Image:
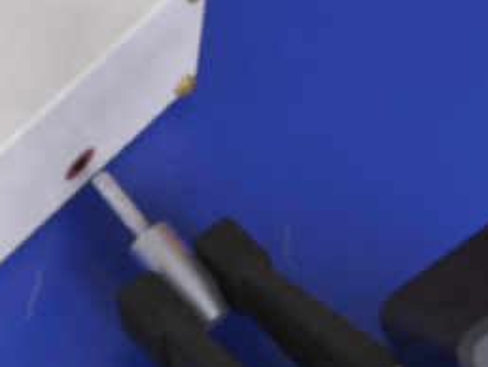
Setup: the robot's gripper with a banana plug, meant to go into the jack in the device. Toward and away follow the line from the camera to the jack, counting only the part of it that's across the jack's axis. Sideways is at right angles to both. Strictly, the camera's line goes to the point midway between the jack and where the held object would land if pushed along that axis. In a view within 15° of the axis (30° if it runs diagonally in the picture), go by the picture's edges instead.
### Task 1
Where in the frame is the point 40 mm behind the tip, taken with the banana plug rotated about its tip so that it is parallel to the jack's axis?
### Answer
(235, 296)
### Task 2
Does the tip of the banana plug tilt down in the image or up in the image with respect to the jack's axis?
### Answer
Up
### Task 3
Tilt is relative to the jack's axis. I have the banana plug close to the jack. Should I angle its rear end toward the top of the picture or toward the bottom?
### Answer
Top
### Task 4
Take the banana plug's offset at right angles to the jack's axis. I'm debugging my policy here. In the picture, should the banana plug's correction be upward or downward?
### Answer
Downward
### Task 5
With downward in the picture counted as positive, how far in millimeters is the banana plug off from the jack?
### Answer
-0.9 mm
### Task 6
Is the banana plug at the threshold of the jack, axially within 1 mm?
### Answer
No
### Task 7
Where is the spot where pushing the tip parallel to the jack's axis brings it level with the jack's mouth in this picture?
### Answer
(81, 160)
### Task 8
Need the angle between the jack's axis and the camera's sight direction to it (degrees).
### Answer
73 degrees
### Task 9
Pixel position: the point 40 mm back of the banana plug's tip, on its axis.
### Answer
(213, 317)
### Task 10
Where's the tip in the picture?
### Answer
(97, 175)
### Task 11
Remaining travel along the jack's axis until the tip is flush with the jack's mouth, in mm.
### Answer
5.0 mm
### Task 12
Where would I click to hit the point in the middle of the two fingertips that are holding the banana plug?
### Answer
(175, 272)
